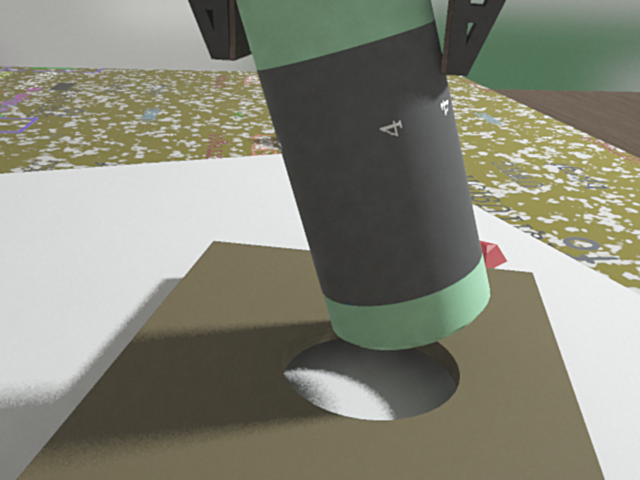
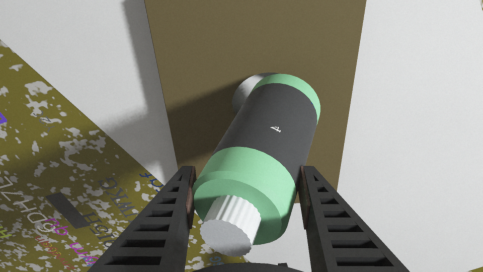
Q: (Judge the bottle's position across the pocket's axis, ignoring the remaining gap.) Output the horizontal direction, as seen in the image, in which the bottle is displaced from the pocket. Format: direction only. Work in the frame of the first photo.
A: right

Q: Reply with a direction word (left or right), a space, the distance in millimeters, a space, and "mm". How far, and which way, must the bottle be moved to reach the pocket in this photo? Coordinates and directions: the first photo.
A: left 9 mm

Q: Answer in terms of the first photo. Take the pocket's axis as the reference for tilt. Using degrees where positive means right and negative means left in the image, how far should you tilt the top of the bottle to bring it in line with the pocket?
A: 18°

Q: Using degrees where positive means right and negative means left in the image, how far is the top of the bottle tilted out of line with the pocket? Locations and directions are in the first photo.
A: -18°

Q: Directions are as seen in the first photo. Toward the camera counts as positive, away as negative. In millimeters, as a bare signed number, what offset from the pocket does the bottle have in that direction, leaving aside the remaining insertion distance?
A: -7

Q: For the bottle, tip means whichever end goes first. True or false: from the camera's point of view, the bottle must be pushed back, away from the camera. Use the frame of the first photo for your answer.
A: False

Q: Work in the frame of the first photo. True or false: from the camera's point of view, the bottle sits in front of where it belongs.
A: False
